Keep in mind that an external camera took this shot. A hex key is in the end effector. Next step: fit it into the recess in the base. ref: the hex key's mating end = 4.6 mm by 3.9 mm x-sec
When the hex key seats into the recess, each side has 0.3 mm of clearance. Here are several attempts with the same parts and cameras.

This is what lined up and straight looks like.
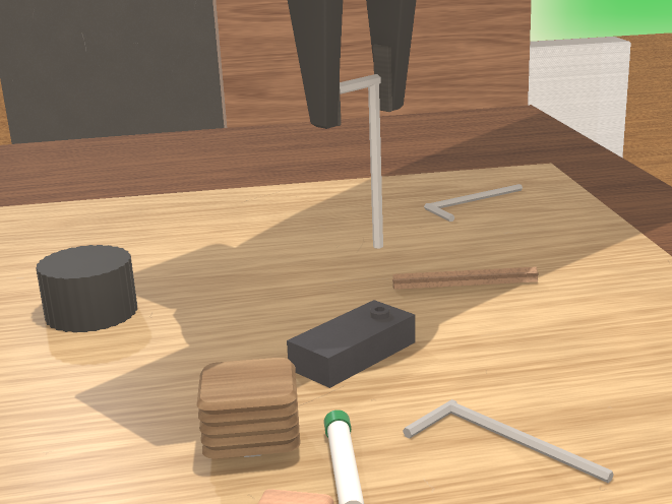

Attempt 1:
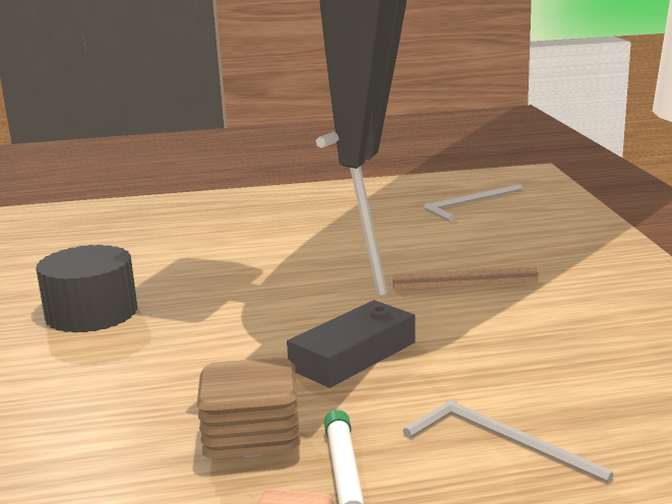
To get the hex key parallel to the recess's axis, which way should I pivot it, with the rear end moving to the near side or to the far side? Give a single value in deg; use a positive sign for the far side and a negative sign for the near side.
-9.5
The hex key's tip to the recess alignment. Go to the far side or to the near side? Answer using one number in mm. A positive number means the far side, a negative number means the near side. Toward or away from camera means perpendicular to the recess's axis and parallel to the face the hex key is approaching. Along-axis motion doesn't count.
1
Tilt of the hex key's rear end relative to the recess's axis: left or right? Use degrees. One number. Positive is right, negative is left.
-10.2

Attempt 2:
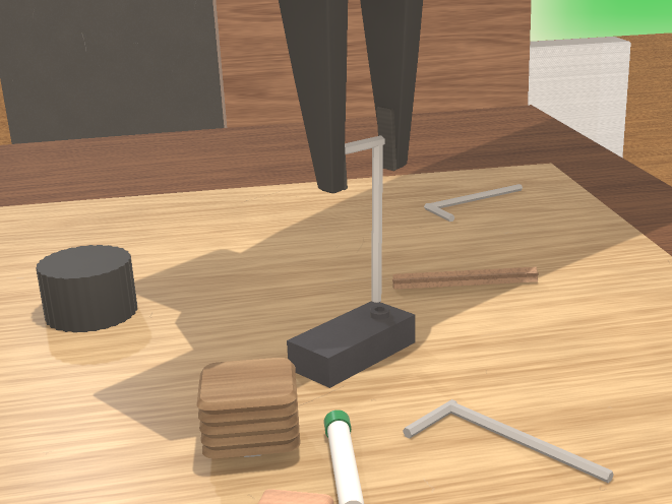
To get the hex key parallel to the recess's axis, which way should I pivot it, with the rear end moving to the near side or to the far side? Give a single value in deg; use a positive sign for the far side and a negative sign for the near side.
-1.9
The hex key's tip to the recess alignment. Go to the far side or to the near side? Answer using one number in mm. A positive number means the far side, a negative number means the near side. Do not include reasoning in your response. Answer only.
-2
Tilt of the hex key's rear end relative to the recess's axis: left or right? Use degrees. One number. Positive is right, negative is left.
2.0

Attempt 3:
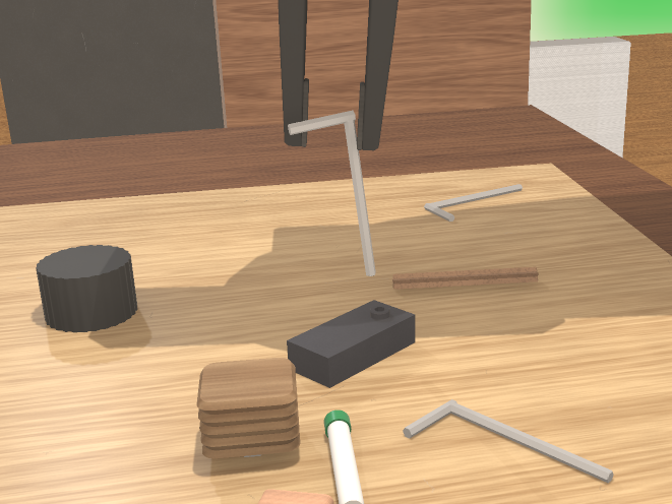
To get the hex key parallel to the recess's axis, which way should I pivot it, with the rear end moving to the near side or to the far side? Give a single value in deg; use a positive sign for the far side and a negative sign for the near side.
2.8
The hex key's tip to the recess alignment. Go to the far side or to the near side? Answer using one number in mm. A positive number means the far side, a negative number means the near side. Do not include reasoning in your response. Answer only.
-3
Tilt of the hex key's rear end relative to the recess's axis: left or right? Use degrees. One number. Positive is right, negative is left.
-5.7

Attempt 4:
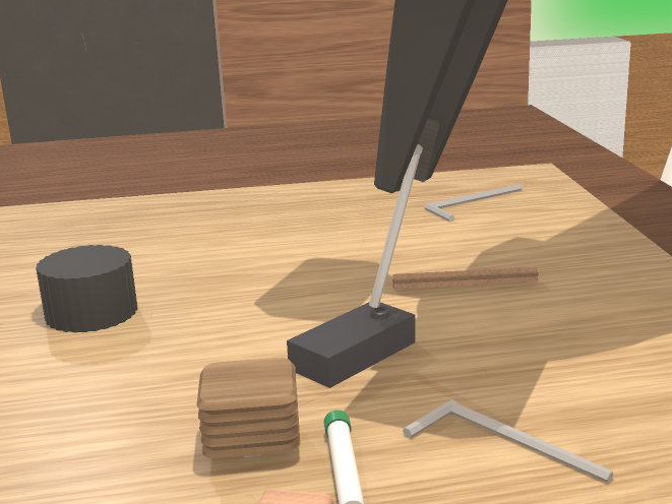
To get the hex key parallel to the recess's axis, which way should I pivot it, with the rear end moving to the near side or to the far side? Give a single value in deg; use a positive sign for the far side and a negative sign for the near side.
-3.1
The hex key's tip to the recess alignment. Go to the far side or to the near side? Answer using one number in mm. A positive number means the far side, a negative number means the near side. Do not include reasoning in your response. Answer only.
2
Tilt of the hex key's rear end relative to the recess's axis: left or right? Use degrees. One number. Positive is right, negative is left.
15.8

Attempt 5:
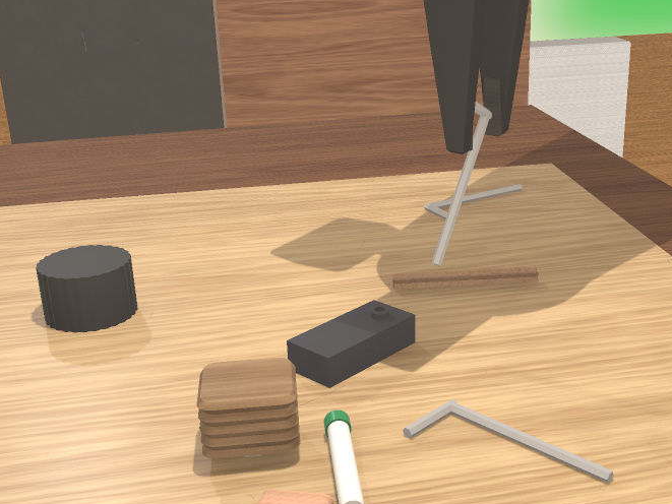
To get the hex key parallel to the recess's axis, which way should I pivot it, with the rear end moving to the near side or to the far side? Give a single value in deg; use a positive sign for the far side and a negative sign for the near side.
-24.5
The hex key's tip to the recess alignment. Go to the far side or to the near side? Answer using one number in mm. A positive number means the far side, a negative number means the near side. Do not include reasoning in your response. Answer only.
-14
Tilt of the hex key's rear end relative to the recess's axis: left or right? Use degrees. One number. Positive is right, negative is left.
19.2

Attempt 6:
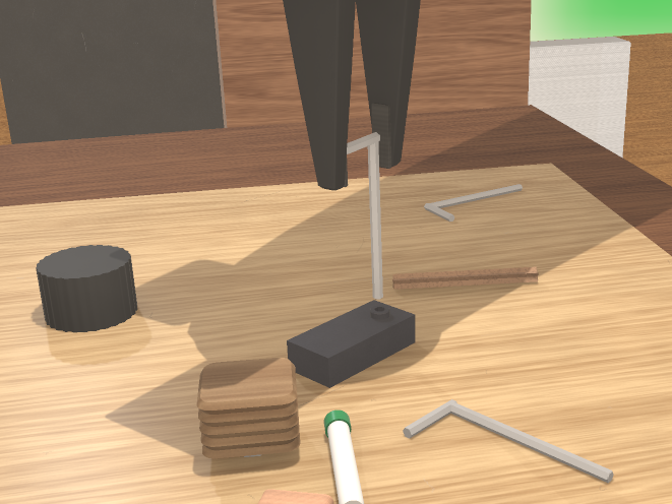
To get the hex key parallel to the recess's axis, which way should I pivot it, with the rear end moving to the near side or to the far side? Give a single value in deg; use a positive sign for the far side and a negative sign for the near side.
1.1
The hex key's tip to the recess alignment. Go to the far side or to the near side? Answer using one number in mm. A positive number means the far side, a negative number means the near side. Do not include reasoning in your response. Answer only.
1
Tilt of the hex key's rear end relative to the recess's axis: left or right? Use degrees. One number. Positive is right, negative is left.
-0.1
